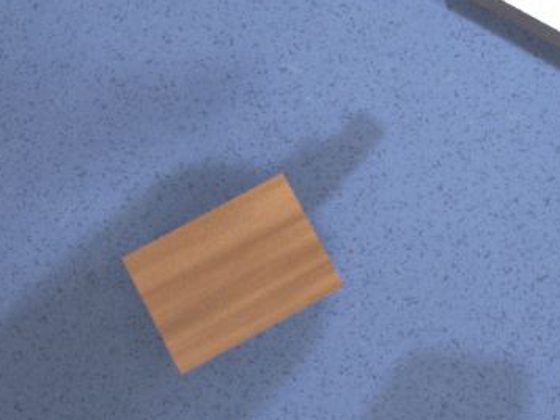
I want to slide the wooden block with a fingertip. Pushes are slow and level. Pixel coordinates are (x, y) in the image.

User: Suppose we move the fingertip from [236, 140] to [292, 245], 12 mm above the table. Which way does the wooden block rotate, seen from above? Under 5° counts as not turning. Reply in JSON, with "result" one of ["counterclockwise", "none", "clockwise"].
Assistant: {"result": "clockwise"}
